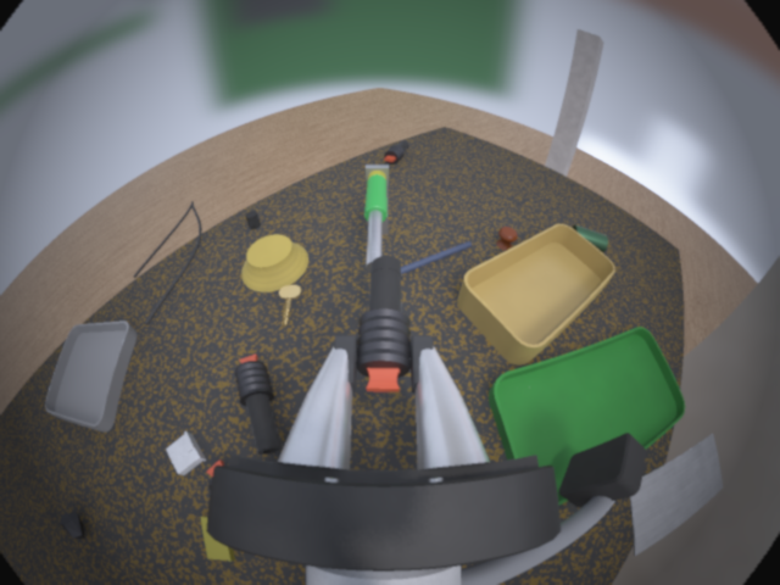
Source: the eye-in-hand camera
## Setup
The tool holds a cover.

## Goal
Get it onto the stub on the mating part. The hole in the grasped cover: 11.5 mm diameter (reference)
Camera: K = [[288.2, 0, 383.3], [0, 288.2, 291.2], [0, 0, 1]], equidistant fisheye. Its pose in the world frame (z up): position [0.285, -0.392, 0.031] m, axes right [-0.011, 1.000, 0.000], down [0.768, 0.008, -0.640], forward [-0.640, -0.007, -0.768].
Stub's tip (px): (373, 267)
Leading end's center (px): (386, 265)
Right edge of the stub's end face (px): (382, 267)
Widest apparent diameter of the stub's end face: 16 px
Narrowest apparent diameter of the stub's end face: 11 px
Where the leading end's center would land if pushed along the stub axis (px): (385, 255)

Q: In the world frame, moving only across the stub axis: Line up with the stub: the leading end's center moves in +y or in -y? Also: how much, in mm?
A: -y, 7.8 mm

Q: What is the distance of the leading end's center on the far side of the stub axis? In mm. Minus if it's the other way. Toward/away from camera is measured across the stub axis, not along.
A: -11.2

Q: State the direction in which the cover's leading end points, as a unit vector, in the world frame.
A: [-1.00, 0.01, 0.04]

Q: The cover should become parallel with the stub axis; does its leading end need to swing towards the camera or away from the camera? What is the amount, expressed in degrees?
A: Away, 3°

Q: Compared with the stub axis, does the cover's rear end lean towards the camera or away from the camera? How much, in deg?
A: Away, 3°

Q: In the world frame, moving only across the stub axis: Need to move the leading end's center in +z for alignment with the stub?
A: No

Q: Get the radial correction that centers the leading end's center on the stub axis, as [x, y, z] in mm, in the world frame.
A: [0.1, -7.8, -11.1]

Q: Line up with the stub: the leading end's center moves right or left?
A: Left

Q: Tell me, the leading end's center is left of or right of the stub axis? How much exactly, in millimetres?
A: Right, 7.6 mm
